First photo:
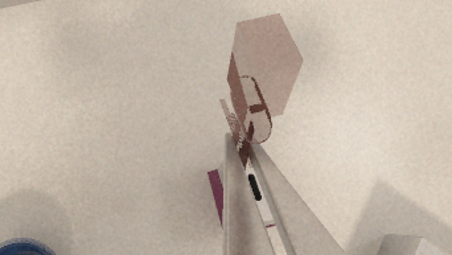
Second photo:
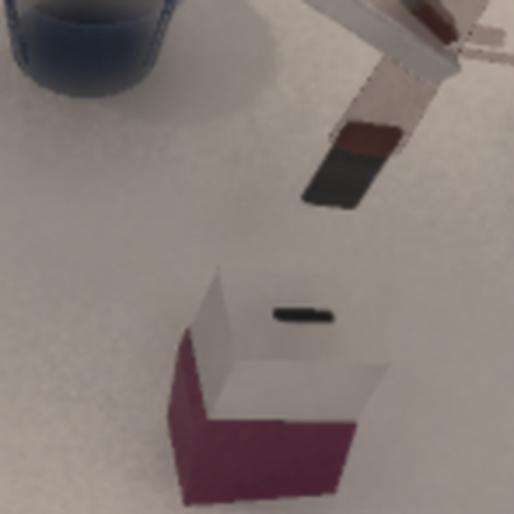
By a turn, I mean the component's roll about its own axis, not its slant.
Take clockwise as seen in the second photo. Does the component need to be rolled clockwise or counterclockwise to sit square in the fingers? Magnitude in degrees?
clockwise, 11°
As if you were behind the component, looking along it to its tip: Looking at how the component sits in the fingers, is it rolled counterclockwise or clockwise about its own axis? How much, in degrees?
counterclockwise, 11°
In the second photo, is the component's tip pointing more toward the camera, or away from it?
away
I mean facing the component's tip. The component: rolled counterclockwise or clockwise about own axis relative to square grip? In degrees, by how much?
clockwise, 11°
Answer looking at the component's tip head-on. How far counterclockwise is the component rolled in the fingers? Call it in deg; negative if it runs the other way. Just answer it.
-11
